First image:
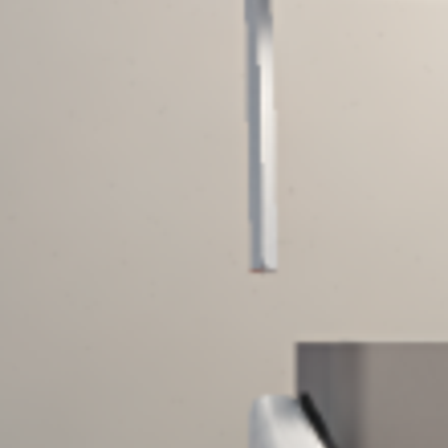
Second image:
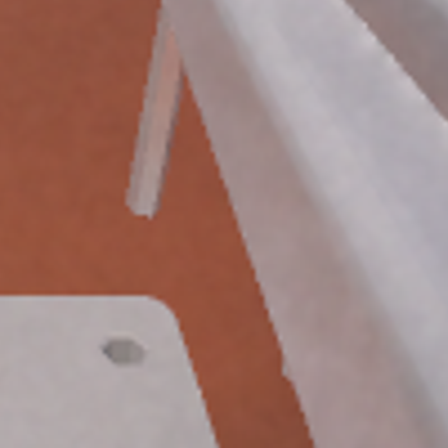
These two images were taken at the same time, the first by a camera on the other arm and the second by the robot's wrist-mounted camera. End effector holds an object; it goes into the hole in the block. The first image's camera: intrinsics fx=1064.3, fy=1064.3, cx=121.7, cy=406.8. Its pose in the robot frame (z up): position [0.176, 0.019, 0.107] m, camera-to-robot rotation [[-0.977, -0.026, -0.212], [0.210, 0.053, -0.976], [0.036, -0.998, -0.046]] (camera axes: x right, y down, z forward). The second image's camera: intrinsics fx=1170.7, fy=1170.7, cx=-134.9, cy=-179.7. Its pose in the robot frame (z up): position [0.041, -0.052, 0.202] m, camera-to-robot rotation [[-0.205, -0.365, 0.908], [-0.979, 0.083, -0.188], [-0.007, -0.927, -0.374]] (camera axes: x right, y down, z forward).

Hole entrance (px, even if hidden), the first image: (363, 342)
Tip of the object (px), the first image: (263, 271)
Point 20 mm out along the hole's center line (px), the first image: (365, 165)
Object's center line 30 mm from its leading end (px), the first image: (258, 20)
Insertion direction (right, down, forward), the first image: [0.00, 1.00, 0.06]
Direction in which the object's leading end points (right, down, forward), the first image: [0.02, 1.00, -0.04]
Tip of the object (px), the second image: (142, 208)
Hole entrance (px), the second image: (124, 348)
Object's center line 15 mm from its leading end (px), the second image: (164, 85)
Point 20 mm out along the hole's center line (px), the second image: (137, 181)
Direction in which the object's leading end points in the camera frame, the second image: [-0.08, 0.94, 0.32]
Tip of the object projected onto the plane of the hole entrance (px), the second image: (137, 270)
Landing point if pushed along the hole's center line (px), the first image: (263, 342)
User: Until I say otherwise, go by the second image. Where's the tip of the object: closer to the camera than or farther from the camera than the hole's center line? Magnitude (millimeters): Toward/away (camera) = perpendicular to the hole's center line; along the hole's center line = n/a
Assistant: Farther, 11.6 mm
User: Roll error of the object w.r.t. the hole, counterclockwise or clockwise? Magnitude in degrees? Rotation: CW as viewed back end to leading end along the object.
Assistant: Hard to tell from this view: probably between 33 degrees clockwise and 2 degrees clockwise. A closer look or another angle would help.
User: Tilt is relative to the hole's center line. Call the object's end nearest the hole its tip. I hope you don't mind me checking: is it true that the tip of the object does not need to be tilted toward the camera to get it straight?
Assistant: Yes
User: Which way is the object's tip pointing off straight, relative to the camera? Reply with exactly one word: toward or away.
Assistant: toward
